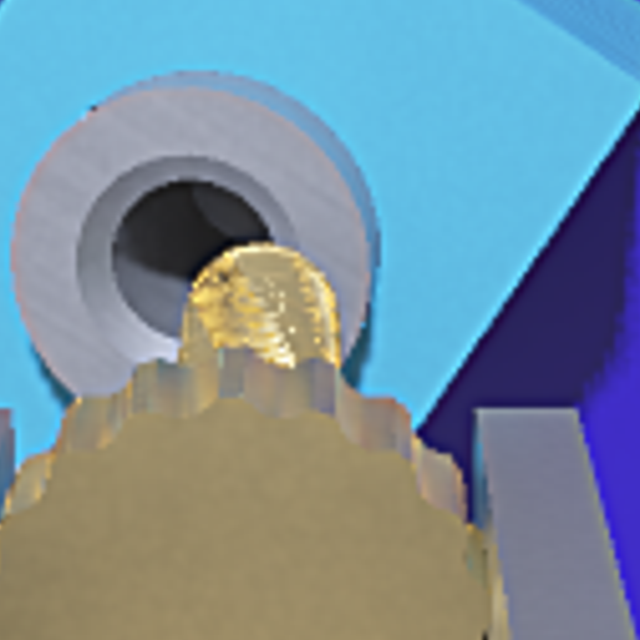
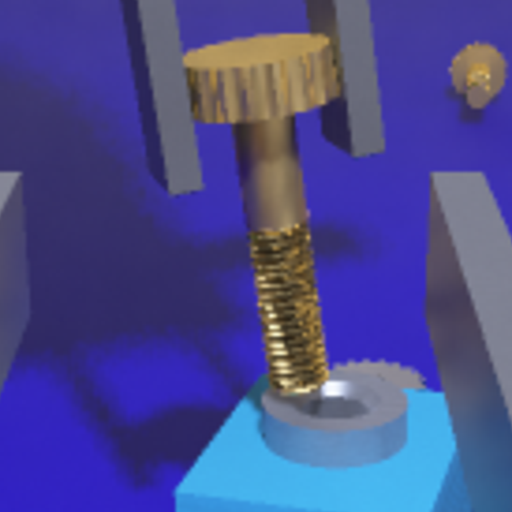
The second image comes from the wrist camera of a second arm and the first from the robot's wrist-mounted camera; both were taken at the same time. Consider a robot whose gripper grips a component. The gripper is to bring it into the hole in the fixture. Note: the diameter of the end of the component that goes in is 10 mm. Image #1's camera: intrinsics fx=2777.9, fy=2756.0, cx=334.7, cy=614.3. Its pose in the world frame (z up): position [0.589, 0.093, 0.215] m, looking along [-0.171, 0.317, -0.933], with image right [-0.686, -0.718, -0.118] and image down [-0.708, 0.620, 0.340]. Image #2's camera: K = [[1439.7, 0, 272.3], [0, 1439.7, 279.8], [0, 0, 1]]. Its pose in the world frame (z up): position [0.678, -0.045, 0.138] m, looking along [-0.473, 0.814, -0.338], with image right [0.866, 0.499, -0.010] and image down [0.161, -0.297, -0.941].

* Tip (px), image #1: (262, 317)
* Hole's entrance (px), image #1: (188, 268)
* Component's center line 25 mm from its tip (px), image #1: (251, 443)
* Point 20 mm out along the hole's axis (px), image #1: (130, 344)
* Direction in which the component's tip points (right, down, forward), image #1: [0.00, -0.38, 0.92]
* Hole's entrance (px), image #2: (335, 399)
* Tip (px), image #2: (299, 382)
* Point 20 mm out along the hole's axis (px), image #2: (335, 282)
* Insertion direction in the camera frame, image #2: [0.01, 0.94, 0.34]
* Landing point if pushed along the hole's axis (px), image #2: (299, 397)
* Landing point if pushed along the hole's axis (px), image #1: (268, 307)

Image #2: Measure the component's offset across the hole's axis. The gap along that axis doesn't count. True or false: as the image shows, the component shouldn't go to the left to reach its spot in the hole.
True

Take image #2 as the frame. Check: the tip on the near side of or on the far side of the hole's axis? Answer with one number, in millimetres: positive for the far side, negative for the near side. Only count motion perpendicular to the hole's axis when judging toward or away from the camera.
1

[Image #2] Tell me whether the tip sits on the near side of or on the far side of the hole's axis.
Far side

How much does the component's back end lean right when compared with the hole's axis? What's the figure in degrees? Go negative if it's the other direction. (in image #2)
-7

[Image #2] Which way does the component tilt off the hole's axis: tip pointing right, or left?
Right

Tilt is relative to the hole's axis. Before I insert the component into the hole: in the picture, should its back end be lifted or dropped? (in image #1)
Lifted

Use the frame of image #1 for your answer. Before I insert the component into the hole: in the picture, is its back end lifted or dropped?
Dropped
